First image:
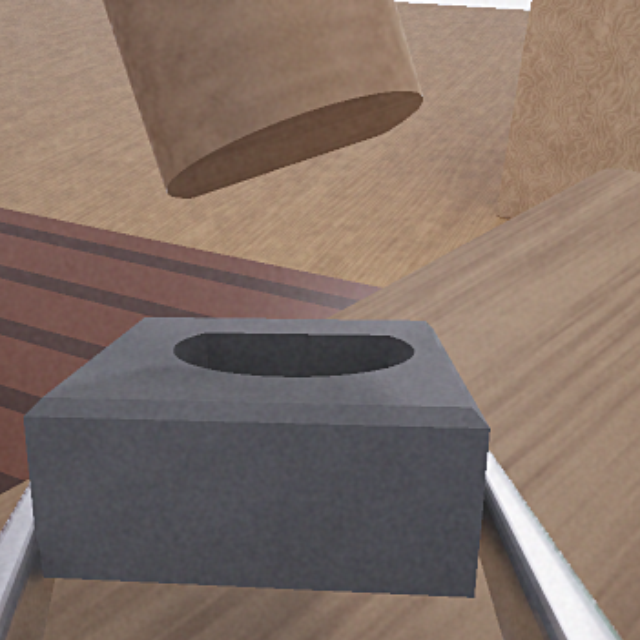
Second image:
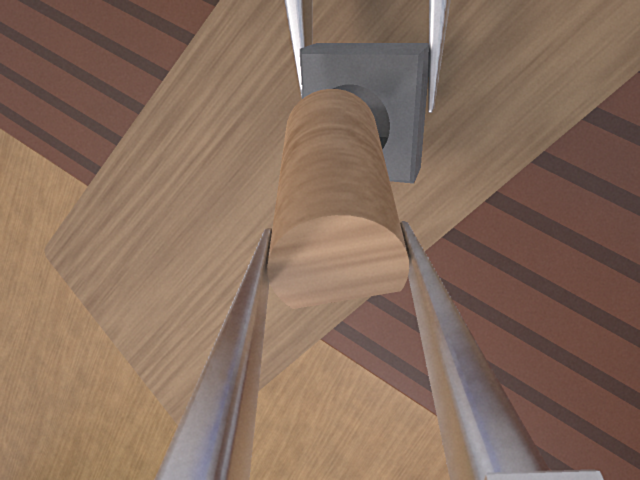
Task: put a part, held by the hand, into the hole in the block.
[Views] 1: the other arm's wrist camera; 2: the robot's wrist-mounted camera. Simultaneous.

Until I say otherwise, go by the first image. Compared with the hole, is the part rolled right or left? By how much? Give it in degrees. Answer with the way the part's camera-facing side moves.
Right, 10°
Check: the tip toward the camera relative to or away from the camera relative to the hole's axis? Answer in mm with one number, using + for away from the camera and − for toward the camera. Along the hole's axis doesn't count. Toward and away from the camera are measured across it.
-5
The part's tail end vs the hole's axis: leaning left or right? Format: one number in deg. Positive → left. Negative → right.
18
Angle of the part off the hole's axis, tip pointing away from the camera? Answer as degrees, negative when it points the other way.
-10
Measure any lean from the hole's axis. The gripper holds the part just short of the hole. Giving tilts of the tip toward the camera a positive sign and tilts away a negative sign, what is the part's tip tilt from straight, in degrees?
+10°
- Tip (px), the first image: [292, 150]
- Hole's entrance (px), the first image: [292, 347]
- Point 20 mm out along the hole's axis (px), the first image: [294, 228]
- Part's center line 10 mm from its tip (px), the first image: [272, 85]
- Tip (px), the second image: [331, 133]
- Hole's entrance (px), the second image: [350, 125]
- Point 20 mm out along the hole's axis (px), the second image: [339, 136]
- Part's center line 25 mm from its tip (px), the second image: [332, 160]
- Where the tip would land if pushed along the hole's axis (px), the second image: [350, 116]
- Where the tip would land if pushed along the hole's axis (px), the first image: [290, 353]
